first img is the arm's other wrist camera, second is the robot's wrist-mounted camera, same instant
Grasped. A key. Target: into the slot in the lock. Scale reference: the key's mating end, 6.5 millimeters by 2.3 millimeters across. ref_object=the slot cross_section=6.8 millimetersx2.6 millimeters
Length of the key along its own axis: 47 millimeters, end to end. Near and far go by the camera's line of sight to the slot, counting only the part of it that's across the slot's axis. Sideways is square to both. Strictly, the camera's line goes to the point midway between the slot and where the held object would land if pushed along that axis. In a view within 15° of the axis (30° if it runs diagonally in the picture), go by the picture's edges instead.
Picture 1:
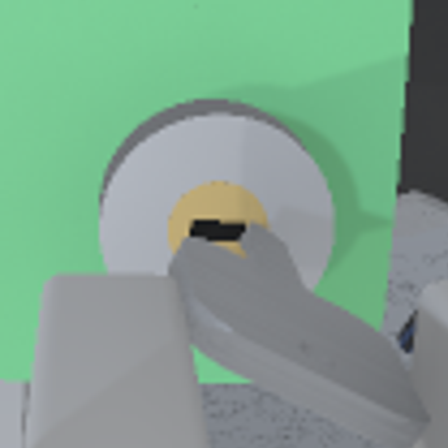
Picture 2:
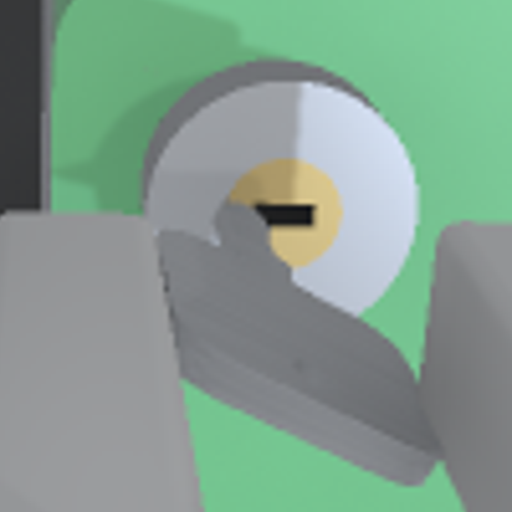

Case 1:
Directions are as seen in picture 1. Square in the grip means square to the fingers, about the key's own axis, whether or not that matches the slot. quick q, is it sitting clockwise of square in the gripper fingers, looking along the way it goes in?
yes

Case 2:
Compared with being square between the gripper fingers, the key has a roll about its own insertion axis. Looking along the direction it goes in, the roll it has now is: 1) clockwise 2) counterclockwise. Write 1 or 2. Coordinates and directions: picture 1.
1
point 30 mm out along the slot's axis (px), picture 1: (245, 321)
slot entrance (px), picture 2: (283, 215)

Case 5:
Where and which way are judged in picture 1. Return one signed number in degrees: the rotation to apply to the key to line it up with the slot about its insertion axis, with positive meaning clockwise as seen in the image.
-26

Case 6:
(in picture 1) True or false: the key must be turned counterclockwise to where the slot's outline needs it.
True
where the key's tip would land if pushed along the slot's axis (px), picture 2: (241, 213)
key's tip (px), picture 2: (241, 214)
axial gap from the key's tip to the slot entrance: 0 mm
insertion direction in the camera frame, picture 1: [0.00, -0.39, 0.92]
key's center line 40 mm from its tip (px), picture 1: (305, 363)

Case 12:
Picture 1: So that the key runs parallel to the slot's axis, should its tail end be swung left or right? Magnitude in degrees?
0 degrees
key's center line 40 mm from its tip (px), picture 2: (301, 383)
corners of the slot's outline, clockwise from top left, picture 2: (252, 203), (316, 204), (314, 227), (250, 226)
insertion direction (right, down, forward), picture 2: [0.00, -0.39, 0.92]
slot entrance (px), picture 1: (218, 230)
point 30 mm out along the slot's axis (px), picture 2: (333, 332)
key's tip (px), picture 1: (254, 232)
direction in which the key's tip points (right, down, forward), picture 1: [0.00, -0.39, 0.92]
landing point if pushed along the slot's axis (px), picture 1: (254, 231)

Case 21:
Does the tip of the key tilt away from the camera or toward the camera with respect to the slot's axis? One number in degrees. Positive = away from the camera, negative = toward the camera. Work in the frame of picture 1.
0

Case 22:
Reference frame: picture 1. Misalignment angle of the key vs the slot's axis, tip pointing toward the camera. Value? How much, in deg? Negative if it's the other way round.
0
